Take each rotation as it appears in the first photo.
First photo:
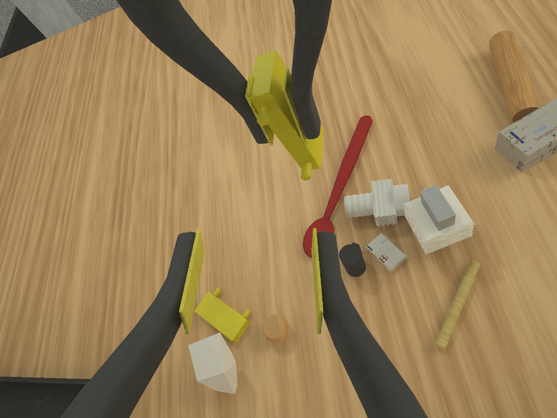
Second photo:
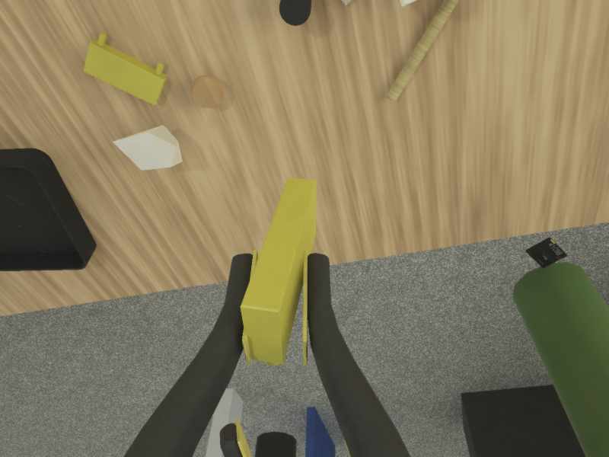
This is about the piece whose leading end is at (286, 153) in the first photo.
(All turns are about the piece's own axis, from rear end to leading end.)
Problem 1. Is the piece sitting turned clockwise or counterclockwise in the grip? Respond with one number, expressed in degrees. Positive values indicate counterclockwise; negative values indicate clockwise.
+10
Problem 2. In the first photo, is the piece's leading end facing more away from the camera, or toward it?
toward
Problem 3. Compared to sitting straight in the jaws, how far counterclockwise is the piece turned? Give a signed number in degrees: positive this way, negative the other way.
+10
